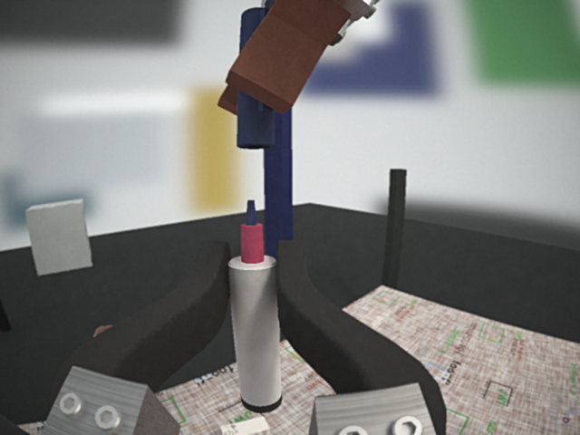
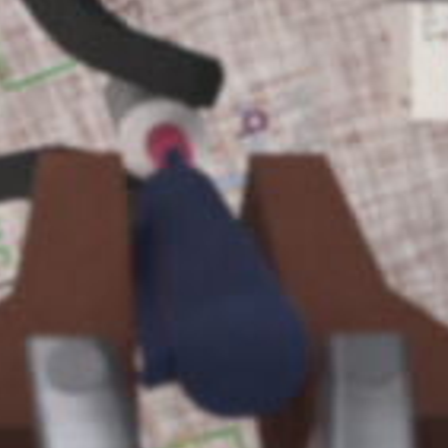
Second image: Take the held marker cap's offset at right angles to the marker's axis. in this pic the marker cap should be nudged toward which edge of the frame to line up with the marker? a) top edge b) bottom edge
a
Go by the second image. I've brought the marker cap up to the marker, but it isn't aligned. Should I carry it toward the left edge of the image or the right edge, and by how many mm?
The right edge, 2 mm
